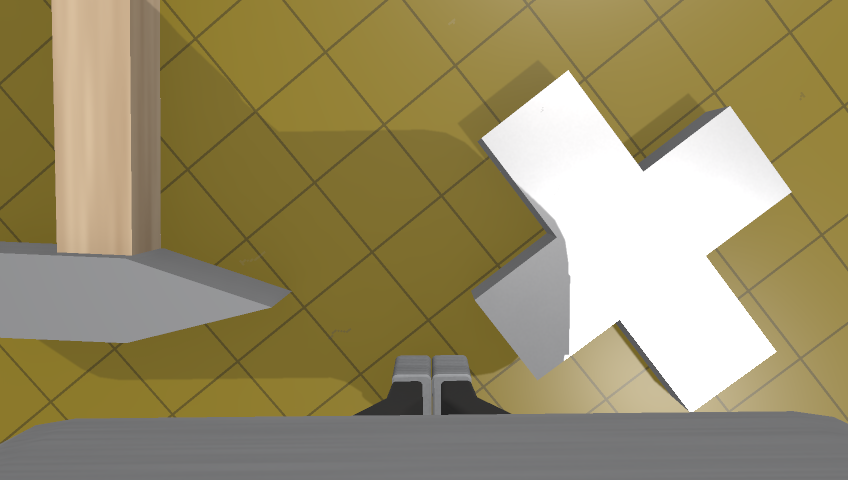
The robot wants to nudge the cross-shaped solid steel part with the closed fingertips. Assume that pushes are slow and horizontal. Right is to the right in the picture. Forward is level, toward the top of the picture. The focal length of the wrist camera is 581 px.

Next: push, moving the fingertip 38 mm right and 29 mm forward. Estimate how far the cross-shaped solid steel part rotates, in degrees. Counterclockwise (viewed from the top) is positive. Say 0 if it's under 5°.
0
